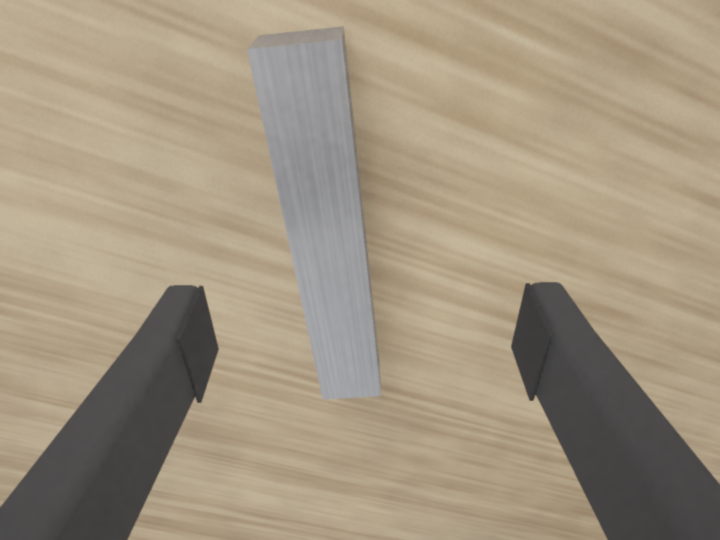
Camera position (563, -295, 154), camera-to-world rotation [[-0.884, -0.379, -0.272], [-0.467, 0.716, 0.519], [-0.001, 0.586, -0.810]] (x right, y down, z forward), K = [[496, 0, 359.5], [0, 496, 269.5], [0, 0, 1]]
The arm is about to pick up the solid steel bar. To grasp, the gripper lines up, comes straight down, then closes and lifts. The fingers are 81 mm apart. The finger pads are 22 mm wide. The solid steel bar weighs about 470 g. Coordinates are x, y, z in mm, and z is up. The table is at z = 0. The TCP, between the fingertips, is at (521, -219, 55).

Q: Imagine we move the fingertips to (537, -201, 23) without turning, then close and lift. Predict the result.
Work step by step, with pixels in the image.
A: Open fingertips: (169, 272) and (416, 270)
Their height above the table: 23 mm
Way in: clear.
Between the pads: nothing. They close 5 mm short of it.
Answer: The fingers miss it, and close on air.
